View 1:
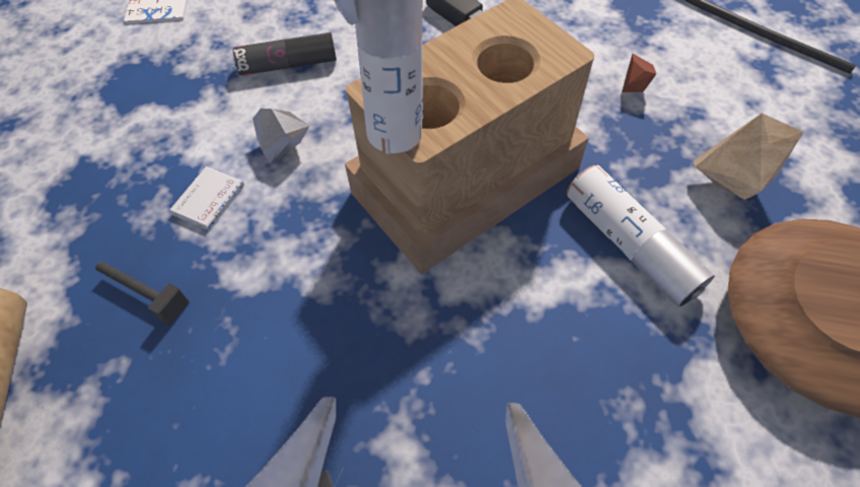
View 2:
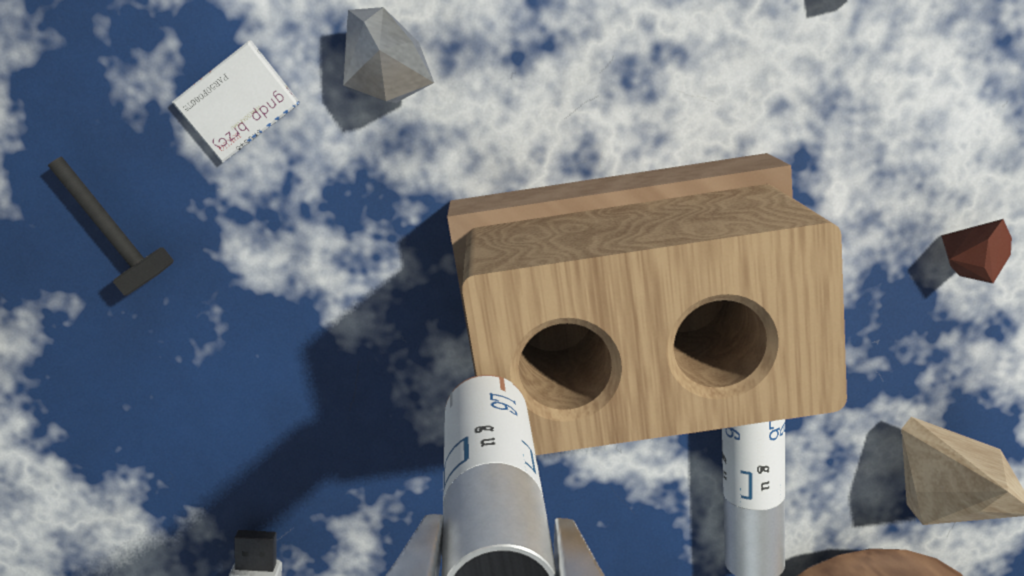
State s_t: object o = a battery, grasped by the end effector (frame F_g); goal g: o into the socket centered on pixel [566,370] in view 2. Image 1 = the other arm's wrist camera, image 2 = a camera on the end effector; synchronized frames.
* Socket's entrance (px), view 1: [429, 102]
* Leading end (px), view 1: [394, 133]
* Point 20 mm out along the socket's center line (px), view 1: [428, 57]
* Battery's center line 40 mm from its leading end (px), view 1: [389, 34]
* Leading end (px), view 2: [485, 411]
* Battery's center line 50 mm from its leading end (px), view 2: [496, 540]
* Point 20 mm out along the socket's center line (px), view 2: [574, 409]
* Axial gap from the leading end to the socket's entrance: 2.4 mm
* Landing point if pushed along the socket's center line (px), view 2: [485, 407]
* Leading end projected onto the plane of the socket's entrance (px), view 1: [395, 138]
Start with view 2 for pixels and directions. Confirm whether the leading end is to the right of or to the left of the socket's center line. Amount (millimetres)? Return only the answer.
Left, 18.8 mm
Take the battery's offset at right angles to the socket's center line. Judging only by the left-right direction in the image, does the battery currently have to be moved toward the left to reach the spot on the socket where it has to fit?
No
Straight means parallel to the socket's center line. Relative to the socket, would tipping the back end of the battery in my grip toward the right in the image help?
No
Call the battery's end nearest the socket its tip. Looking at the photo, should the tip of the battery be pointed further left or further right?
It should be pointed further right.
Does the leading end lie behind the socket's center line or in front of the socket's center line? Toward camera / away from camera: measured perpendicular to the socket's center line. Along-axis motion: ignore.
Behind
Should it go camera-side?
Yes.
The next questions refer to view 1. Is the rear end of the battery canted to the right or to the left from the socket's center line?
Right
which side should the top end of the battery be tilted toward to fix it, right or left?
left
